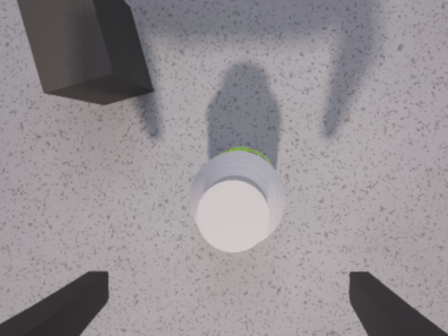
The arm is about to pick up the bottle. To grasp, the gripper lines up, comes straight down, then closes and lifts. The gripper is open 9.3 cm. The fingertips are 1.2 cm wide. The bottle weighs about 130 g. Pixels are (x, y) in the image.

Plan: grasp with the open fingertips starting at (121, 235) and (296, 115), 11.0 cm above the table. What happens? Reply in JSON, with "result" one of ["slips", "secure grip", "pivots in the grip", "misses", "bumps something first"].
{"result": "slips"}
